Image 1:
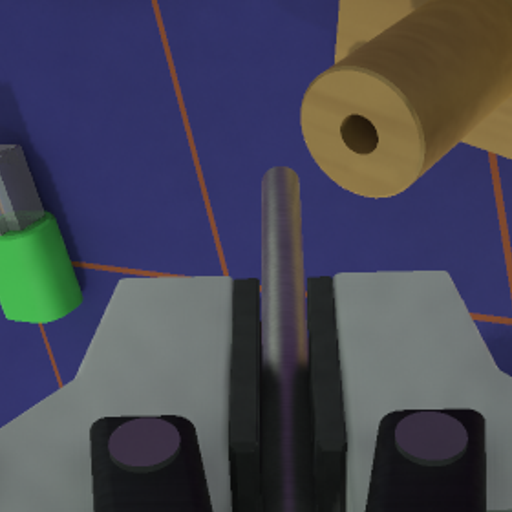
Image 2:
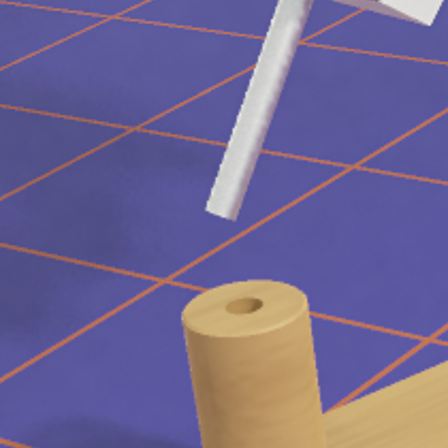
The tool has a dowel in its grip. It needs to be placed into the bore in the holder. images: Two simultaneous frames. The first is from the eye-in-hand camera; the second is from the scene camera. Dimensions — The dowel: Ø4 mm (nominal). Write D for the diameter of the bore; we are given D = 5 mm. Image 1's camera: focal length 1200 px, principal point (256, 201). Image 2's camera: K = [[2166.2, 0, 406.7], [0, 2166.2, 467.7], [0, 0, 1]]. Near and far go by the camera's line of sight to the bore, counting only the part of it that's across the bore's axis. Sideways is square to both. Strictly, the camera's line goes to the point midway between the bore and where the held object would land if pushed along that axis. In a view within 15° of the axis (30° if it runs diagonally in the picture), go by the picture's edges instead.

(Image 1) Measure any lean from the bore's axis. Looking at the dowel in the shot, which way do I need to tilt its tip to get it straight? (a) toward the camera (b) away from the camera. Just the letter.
a

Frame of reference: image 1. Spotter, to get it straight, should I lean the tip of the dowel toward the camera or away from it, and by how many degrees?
Toward the camera, 25°

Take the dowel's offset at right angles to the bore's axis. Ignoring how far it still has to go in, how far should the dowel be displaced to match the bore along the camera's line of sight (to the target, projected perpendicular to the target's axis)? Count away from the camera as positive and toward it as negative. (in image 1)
-2 mm

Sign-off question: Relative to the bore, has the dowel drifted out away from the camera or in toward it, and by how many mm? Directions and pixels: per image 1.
Out away from the camera, 2 mm
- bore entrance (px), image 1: (359, 134)
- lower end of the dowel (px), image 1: (280, 182)
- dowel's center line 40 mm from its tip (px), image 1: (287, 435)
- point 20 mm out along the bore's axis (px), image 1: (260, 211)
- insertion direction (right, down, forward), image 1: [0.57, -0.43, 0.70]
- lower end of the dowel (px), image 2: (220, 215)
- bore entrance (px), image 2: (244, 305)
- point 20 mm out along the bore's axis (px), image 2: (223, 161)
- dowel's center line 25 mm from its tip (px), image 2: (287, 26)
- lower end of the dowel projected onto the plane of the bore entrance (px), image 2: (234, 311)
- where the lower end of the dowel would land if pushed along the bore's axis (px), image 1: (345, 133)

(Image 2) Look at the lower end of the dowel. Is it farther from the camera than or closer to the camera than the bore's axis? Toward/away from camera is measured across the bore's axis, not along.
closer
